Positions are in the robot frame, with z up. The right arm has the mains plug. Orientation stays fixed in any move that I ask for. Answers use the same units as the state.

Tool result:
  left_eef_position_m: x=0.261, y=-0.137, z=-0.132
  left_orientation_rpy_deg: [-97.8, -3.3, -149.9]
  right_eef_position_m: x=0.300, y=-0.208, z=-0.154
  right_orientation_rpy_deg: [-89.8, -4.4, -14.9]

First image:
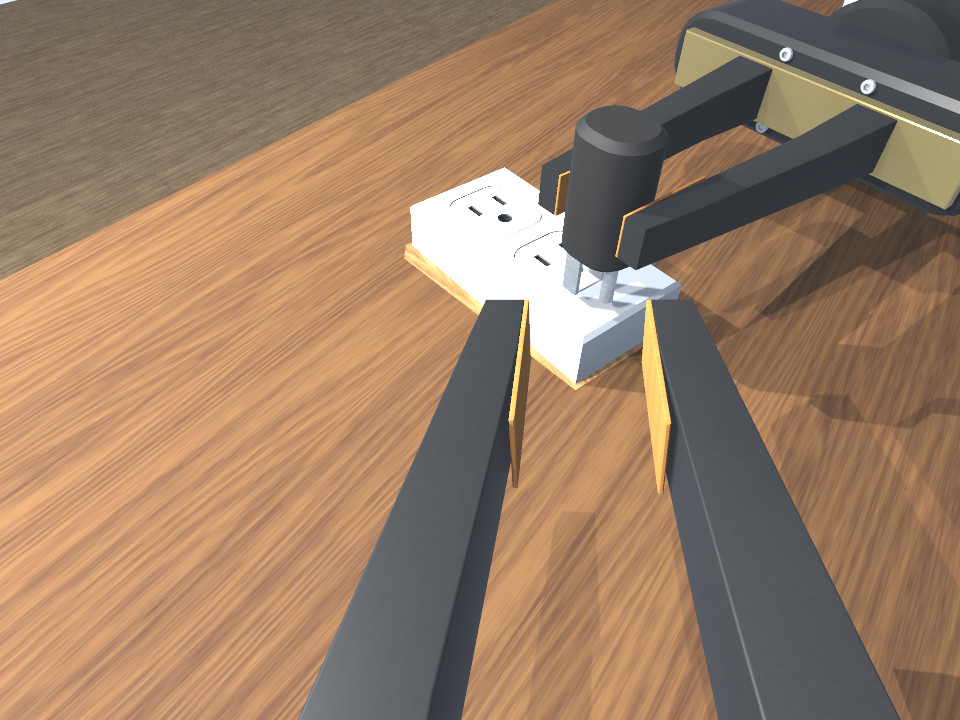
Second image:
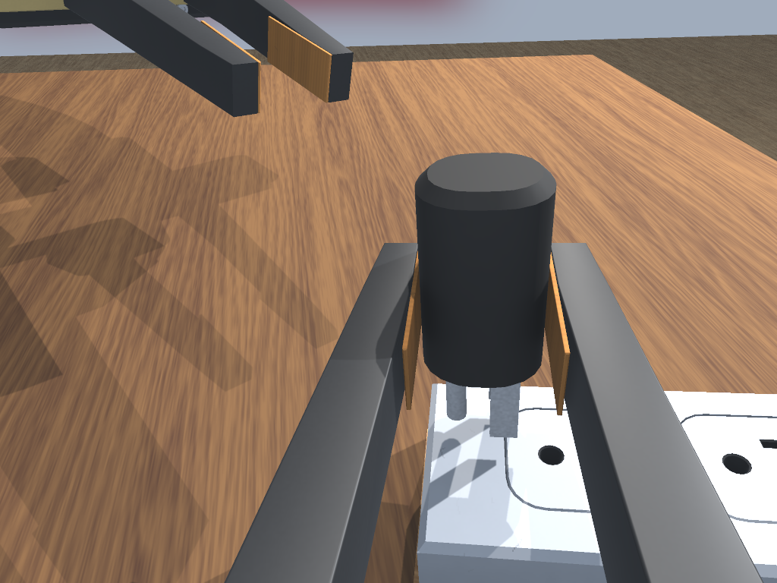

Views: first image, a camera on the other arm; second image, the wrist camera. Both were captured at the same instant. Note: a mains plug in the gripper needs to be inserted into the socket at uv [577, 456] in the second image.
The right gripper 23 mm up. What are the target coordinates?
x=0.300, y=-0.208, z=-0.131
